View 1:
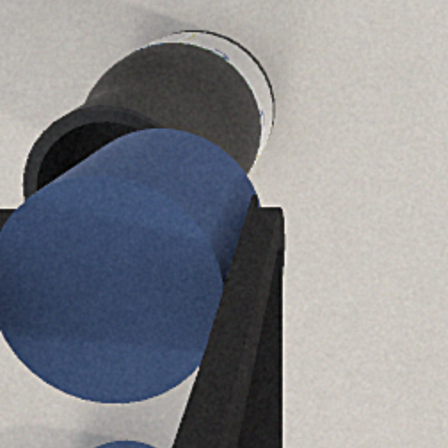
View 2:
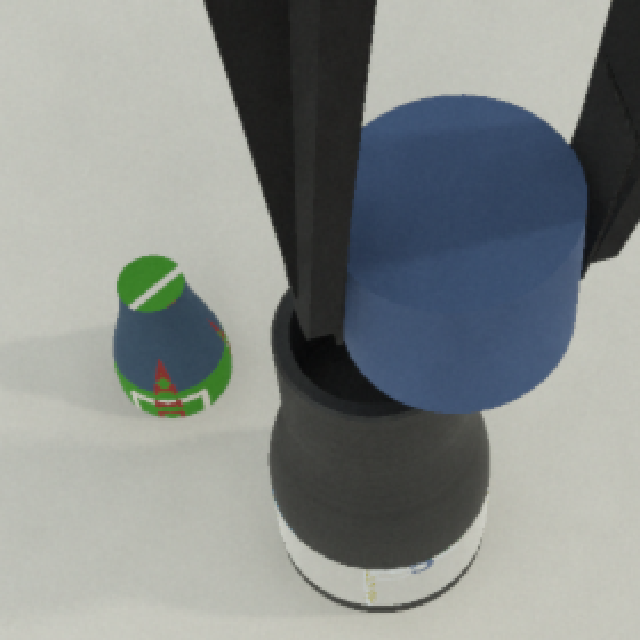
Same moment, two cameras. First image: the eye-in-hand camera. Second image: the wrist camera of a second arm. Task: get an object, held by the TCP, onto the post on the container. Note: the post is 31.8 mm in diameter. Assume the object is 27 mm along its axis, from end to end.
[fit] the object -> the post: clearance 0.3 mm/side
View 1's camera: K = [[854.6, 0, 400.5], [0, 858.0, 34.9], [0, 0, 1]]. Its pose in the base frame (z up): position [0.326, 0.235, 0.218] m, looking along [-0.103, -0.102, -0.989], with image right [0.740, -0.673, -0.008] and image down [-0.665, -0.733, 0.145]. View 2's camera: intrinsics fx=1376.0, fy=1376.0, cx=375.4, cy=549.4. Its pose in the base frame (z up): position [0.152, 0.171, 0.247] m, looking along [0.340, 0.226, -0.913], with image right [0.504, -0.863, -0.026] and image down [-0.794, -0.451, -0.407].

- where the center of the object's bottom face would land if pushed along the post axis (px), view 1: (174, 214)
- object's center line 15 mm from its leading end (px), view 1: (135, 259)
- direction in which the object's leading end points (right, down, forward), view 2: [0.08, 0.39, 0.92]
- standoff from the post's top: 5 mm
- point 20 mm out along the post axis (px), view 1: (64, 232)
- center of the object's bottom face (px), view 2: (457, 311)
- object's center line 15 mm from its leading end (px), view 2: (455, 252)
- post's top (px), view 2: (373, 330)
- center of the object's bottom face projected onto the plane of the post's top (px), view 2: (456, 331)
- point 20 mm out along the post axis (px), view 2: (369, 251)
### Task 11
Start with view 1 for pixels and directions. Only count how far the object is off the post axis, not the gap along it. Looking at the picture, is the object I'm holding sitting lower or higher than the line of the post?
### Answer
lower
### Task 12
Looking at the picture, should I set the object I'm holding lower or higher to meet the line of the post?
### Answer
higher
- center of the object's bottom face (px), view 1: (166, 225)
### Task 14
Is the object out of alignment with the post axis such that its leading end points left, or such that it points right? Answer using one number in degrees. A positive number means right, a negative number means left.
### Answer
3
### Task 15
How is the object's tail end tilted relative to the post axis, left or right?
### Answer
left
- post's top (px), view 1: (107, 191)
